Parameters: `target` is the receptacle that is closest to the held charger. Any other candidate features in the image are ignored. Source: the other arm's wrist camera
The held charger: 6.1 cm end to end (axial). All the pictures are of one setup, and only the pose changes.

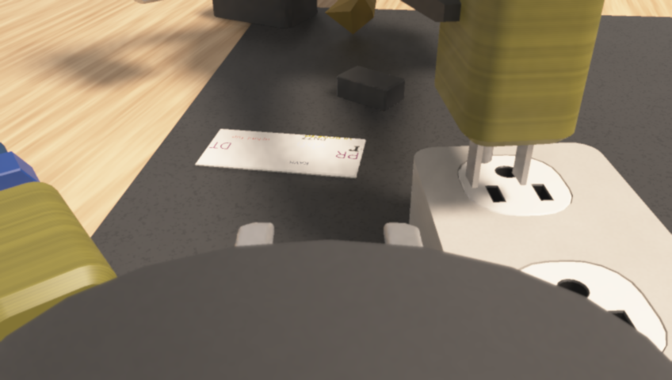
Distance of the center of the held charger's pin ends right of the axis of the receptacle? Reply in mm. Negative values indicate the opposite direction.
-7
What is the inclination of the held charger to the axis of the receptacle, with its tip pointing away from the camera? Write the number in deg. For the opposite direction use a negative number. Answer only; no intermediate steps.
0
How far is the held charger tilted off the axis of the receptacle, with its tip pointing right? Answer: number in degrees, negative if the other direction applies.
0
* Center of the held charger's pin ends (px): (489, 171)

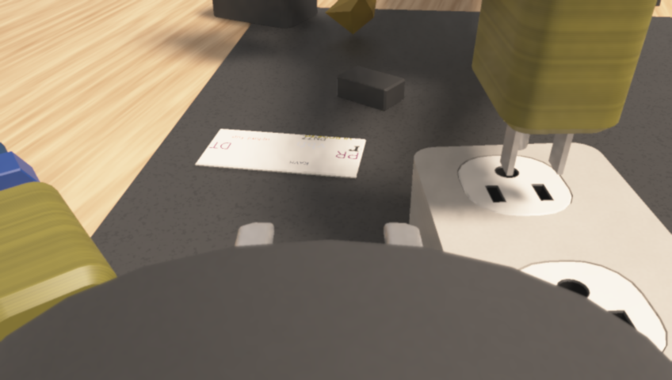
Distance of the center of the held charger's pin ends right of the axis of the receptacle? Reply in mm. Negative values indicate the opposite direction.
2
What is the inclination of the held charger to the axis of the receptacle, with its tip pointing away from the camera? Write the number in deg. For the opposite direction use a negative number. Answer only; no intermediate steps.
2
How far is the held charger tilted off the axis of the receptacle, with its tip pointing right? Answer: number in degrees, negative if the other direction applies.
-2
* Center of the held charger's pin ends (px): (524, 158)

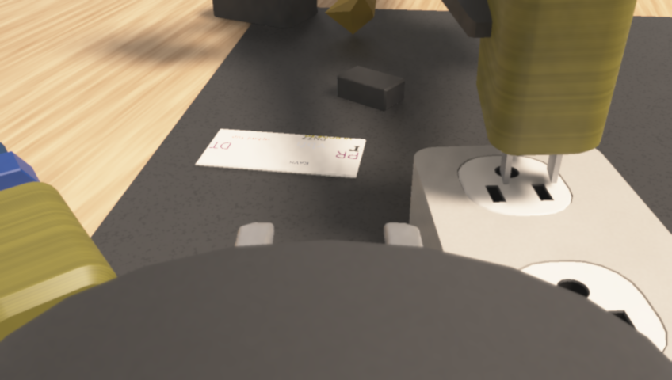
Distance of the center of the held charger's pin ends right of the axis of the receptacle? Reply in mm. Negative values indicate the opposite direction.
2
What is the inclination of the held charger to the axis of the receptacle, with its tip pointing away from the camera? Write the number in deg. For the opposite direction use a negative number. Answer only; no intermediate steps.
9
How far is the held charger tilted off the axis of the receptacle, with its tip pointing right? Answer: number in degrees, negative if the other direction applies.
1
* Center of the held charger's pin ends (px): (524, 165)

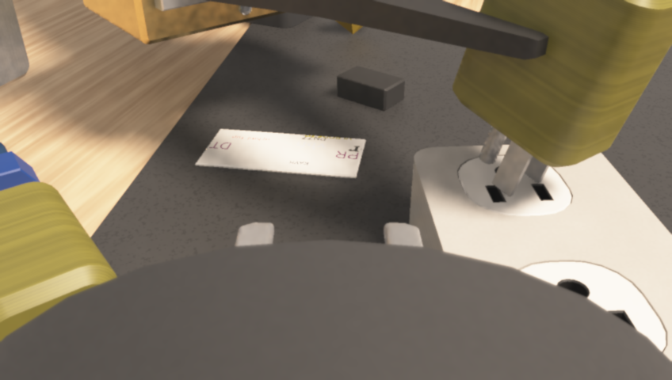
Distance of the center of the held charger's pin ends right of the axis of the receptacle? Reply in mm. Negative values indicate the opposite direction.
-3
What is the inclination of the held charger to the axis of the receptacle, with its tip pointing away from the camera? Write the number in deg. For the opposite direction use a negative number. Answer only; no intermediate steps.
4
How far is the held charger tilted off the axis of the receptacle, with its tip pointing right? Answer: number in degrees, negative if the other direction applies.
-13
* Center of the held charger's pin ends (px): (502, 172)

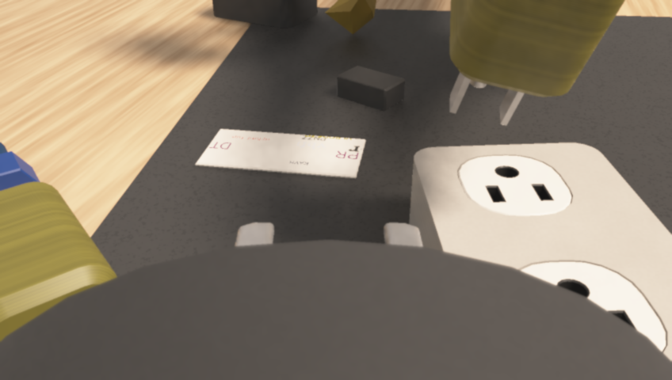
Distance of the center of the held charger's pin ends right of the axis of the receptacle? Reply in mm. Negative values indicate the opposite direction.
-12
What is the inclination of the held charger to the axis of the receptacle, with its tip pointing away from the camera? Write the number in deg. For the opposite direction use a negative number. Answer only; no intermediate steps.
13
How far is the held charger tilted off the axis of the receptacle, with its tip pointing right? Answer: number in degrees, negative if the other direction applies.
-15
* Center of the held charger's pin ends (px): (477, 97)

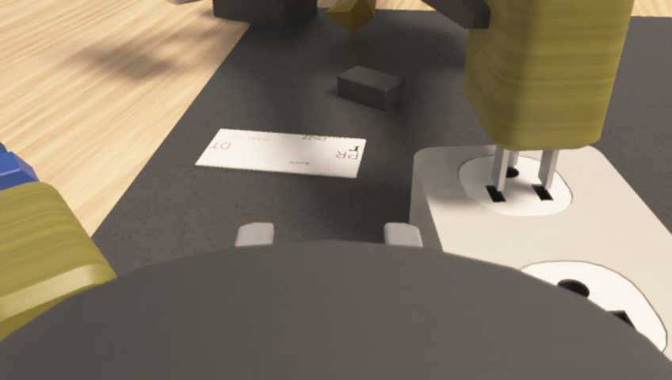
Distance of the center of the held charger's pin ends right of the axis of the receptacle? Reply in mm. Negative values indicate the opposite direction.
0
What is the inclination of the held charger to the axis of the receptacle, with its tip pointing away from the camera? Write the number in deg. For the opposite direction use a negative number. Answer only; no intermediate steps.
0
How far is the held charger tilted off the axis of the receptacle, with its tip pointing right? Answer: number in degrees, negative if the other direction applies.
0
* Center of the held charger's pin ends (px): (514, 174)

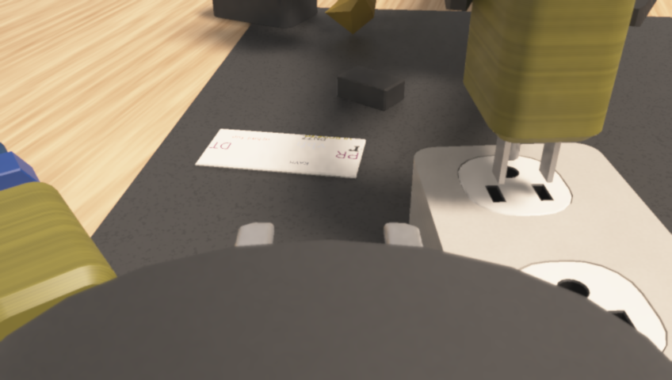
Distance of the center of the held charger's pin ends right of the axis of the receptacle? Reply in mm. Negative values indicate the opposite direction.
0
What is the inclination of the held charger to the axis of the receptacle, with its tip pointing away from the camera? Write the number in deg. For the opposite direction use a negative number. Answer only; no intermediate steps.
0
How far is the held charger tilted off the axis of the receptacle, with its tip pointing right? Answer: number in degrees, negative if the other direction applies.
0
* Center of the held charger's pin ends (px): (515, 168)
